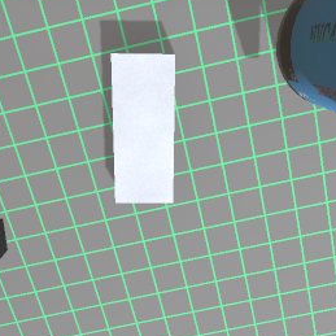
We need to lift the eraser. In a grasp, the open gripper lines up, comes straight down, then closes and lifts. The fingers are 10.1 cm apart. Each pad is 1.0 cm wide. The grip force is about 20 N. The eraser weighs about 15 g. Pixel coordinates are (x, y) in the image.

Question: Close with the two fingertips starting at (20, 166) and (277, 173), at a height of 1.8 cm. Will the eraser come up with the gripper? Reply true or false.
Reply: false
